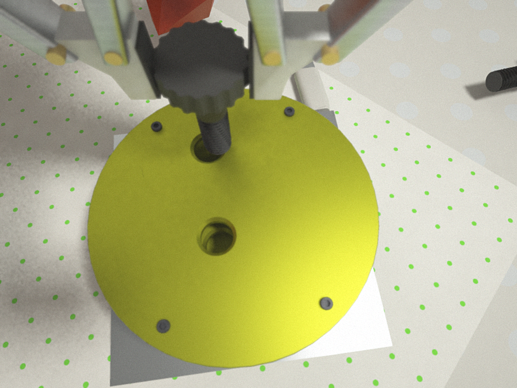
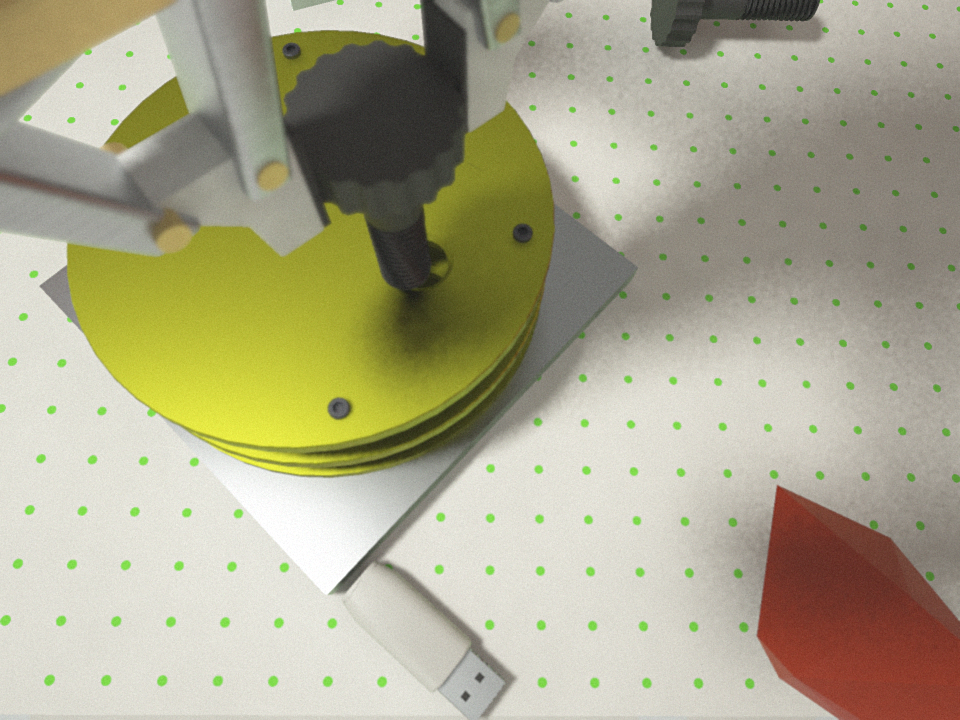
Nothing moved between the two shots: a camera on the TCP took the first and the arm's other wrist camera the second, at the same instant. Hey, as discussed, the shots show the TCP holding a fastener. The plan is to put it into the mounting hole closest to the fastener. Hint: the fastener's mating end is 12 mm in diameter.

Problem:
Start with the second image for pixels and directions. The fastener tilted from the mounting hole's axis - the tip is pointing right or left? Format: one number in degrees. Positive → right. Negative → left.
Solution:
0.0
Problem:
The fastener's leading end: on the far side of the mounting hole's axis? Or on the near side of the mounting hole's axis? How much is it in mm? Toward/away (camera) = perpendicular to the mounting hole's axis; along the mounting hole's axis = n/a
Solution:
Near side, 2.7 mm
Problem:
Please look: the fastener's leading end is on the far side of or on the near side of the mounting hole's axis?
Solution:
Near side
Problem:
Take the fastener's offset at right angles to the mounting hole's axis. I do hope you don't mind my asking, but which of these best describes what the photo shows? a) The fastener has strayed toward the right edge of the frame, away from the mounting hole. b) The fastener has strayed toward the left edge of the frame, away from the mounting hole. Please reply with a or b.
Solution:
b
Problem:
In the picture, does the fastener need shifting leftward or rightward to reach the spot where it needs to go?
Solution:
It needs shifting rightward.
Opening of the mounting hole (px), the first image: [208, 147]
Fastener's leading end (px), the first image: [218, 143]
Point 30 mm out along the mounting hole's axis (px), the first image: [197, 106]
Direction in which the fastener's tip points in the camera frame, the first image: [0.00, 0.35, 0.94]
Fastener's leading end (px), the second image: [405, 268]
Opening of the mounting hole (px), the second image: [420, 260]
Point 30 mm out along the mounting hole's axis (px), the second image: [407, 183]
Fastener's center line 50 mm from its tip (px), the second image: [373, 114]
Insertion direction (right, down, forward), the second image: [0.00, 0.35, 0.94]
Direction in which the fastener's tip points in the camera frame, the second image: [0.00, 0.35, 0.94]
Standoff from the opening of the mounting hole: 2.4 mm
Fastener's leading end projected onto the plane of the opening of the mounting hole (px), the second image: [406, 273]
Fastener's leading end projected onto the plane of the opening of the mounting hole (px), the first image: [218, 145]
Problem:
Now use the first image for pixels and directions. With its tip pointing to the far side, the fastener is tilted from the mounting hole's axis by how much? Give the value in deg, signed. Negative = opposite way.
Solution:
0.0
